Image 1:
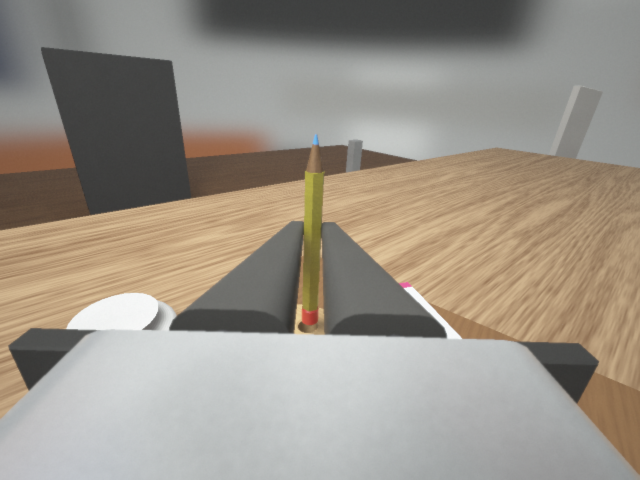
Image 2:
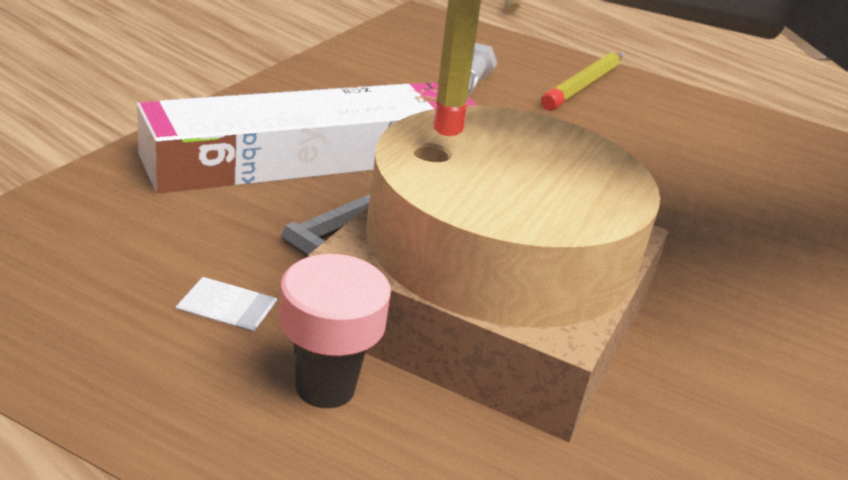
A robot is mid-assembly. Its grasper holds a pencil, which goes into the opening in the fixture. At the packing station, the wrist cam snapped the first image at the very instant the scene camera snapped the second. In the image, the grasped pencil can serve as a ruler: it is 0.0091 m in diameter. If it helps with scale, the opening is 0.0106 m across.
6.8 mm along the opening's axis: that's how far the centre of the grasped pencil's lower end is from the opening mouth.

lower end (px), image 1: (309, 321)
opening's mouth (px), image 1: (307, 325)
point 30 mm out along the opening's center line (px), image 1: (308, 281)
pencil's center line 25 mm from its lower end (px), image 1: (311, 281)
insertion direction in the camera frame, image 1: [-0.04, 0.91, 0.41]
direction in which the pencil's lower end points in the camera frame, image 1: [-0.04, 0.92, 0.38]
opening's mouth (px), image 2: (431, 152)
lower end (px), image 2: (447, 130)
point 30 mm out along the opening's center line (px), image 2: (446, 58)
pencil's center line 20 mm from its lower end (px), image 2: (455, 68)
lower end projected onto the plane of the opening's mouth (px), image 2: (444, 151)
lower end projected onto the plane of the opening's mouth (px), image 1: (309, 330)

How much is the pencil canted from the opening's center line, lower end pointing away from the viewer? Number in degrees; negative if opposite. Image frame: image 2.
1

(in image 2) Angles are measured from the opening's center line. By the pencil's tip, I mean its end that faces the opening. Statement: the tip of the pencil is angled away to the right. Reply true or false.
true

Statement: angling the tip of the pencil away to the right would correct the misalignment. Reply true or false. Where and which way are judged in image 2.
false

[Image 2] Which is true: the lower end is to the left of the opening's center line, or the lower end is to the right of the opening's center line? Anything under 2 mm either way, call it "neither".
right

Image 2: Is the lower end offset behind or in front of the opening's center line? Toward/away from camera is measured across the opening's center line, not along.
behind
